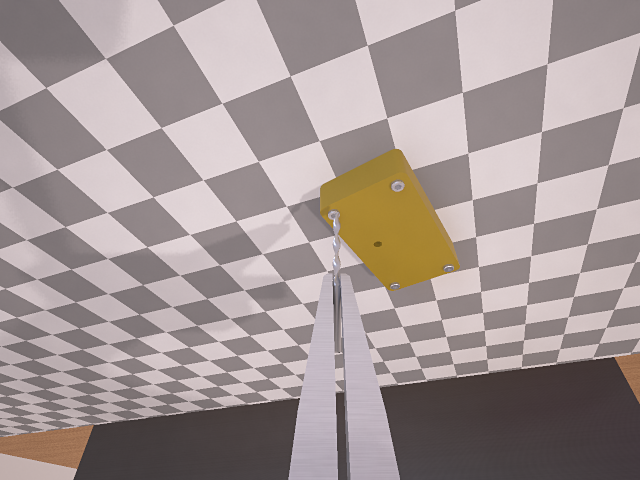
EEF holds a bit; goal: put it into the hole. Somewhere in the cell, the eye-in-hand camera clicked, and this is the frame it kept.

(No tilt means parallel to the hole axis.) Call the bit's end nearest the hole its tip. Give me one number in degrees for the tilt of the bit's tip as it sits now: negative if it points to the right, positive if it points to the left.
-4°
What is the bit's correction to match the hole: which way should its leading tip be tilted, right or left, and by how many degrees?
Left, 4 degrees
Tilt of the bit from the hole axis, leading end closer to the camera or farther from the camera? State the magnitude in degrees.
closer, 22°
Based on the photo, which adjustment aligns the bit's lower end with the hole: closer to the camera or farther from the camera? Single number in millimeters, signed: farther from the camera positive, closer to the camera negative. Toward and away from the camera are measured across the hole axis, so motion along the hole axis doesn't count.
30
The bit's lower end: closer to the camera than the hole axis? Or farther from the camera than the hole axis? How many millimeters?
closer, 30 mm
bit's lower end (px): [336, 213]
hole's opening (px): [377, 244]
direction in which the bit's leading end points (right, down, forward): [0.02, -0.95, 0.31]
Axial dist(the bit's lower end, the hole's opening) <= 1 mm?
no
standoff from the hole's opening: 6 mm
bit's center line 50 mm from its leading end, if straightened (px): [340, 317]
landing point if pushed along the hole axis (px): [336, 203]
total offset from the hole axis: 34 mm
